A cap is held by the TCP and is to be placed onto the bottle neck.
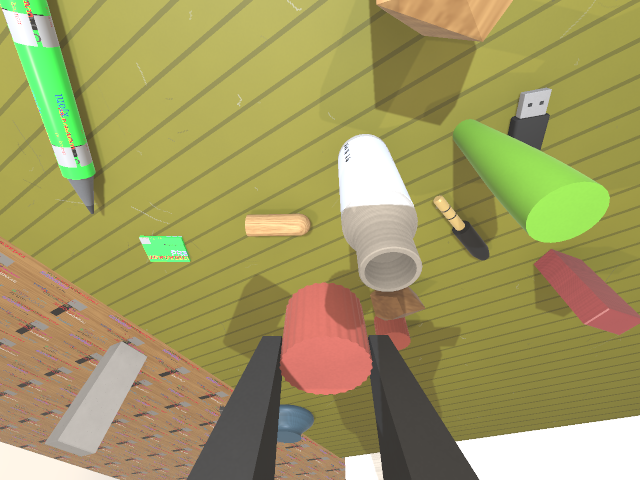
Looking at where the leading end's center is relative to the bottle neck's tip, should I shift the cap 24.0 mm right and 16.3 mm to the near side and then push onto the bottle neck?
Not yet. Tilt the cap's tail end 3 degrees left and 6 degrees to the far side, pivoting on its leading end. Then make that move, and slide it straight on.

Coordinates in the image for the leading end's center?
(324, 311)

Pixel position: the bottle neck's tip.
(390, 271)

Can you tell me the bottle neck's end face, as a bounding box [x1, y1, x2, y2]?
[360, 248, 421, 291]

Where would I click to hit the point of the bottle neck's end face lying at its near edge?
(390, 248)

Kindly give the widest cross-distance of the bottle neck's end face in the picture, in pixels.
61

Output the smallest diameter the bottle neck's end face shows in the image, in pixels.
42

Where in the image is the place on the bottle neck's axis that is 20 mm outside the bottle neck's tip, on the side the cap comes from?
(402, 323)

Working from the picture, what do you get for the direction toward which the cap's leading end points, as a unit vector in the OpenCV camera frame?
[0.00, -0.50, 0.87]

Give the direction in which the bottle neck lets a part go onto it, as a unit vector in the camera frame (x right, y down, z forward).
[0.04, -0.59, 0.80]

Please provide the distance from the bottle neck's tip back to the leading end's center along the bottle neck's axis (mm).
1.8

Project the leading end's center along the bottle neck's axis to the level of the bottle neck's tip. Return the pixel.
(324, 307)

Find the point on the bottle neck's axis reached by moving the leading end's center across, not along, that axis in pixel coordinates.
(391, 275)
